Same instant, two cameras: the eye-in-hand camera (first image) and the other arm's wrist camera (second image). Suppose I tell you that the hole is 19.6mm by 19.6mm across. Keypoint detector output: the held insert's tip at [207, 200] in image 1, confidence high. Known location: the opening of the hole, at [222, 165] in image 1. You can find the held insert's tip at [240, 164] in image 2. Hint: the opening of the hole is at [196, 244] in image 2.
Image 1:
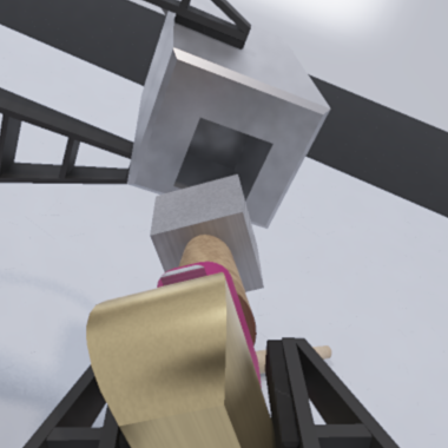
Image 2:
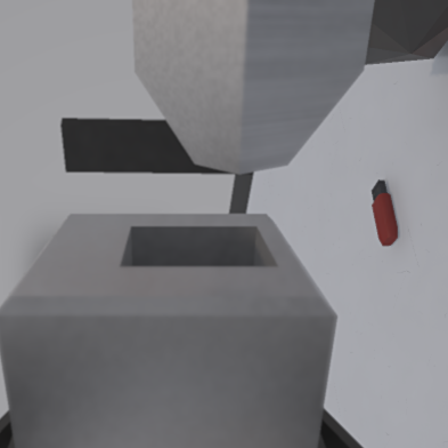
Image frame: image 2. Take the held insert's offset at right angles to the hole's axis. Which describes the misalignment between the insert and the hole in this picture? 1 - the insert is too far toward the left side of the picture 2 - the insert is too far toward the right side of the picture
2

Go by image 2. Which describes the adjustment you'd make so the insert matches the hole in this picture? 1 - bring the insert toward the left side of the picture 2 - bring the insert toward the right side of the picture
1

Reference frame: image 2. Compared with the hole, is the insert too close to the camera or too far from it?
Too close

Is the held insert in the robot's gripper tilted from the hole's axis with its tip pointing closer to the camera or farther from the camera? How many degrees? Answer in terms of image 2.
Farther, 2 deg

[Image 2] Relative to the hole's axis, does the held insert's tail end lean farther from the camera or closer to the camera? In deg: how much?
Closer, 2 deg

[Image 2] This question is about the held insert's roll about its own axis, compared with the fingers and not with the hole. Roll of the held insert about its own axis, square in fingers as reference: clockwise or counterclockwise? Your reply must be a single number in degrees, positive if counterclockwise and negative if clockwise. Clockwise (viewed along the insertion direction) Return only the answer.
15
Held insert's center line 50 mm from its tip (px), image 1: [210, 336]
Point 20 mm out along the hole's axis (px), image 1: [228, 203]
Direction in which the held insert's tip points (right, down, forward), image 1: [0.00, -0.56, 0.83]
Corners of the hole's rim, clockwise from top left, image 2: [130, 226], [256, 226], [278, 267], [119, 266]
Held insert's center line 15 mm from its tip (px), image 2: [248, 25]
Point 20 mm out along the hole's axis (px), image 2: [199, 84]
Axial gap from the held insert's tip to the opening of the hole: 1.10 cm
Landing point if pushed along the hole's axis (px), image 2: [235, 249]
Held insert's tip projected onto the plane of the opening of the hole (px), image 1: [205, 179]

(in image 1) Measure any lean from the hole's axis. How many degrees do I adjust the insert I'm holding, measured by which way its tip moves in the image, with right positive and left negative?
-2°

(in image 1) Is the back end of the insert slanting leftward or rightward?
It slants leftward.

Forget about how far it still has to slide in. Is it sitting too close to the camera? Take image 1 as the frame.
No

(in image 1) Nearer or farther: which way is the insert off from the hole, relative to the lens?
Farther

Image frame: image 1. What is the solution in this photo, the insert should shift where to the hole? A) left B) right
B
